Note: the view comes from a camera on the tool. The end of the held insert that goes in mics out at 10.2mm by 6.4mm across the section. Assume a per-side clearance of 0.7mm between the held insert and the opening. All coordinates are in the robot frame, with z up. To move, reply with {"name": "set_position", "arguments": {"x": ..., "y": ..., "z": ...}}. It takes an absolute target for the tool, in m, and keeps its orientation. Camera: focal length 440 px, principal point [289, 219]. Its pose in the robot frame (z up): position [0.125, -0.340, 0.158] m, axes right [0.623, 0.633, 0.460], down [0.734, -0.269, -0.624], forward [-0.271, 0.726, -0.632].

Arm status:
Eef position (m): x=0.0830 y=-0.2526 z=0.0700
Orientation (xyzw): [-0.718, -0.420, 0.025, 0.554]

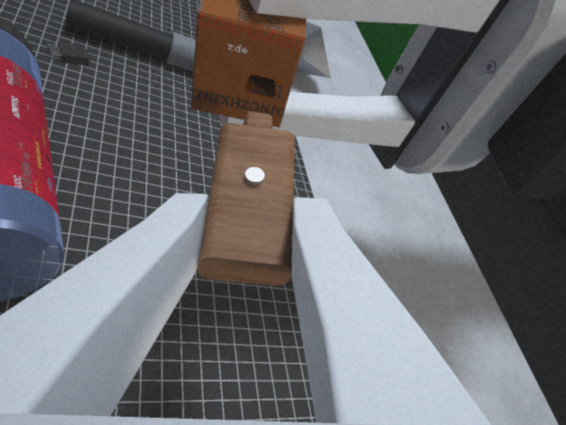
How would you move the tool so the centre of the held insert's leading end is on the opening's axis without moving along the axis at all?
{"name": "set_position", "arguments": {"x": 0.0821, "y": -0.2538, "z": 0.0715}}
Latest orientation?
[-0.718, -0.420, 0.025, 0.554]
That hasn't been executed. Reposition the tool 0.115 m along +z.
{"name": "set_position", "arguments": {"x": 0.0830, "y": -0.2526, "z": 0.1850}}
